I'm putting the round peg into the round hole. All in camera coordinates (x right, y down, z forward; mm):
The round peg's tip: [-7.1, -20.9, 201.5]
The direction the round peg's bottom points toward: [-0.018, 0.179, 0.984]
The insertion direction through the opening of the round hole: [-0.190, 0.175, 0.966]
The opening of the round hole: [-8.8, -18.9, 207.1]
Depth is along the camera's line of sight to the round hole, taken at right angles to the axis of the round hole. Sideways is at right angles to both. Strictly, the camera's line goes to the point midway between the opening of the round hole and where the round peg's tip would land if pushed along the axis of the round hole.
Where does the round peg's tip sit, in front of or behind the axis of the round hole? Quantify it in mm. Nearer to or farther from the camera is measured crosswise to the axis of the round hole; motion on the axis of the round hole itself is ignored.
behind, 1 mm

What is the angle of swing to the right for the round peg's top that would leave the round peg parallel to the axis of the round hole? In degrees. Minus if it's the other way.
+8.8

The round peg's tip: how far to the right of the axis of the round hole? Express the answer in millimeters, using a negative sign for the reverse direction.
0
